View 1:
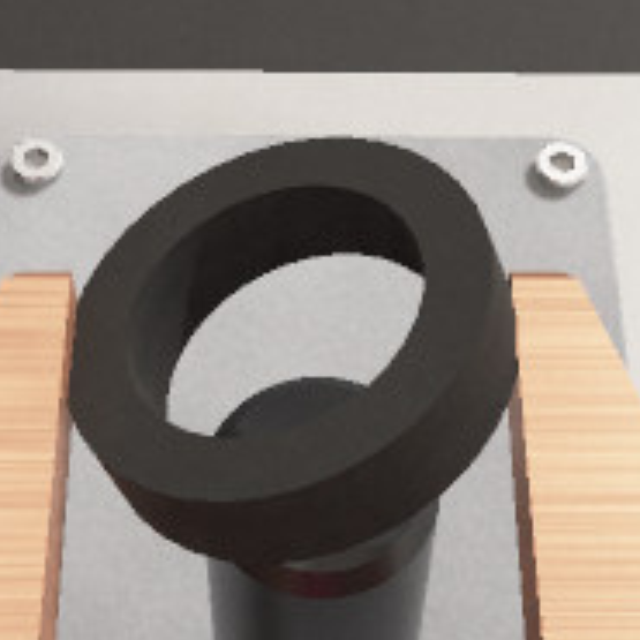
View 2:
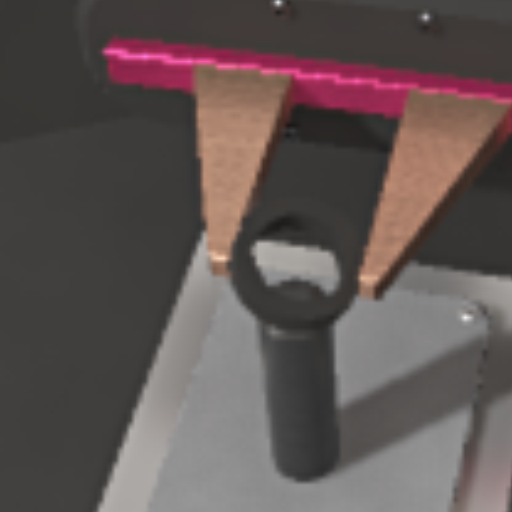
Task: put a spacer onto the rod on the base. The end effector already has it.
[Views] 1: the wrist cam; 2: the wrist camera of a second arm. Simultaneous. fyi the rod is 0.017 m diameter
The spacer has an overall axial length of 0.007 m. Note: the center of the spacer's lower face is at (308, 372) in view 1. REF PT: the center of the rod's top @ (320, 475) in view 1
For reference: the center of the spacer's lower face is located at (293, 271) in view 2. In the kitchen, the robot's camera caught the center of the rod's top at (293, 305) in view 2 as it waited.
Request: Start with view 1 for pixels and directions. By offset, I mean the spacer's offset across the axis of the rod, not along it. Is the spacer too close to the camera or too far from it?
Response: Too far
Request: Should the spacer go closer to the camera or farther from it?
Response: Closer
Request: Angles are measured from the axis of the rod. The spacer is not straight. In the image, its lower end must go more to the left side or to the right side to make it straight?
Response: left
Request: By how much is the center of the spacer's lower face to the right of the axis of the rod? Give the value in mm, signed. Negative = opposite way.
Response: -0.9
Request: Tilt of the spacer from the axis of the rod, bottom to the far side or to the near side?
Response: Near side
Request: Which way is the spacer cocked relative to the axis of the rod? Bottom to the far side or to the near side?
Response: Near side
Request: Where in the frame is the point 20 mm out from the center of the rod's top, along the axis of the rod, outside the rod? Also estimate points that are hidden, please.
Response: (324, 330)
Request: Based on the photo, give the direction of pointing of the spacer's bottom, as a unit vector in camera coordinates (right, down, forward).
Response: [0.33, 0.69, 0.64]
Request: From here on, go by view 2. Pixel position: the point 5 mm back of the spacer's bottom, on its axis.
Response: (298, 260)
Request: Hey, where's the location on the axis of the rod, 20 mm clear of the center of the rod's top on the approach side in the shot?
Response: (288, 244)
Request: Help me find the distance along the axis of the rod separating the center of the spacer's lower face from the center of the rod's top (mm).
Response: 12.8
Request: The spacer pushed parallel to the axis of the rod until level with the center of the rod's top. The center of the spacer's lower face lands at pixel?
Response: (296, 309)
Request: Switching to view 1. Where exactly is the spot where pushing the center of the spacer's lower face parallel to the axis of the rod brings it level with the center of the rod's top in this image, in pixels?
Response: (307, 461)
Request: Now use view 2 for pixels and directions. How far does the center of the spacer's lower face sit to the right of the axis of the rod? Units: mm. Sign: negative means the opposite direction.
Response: 0.6
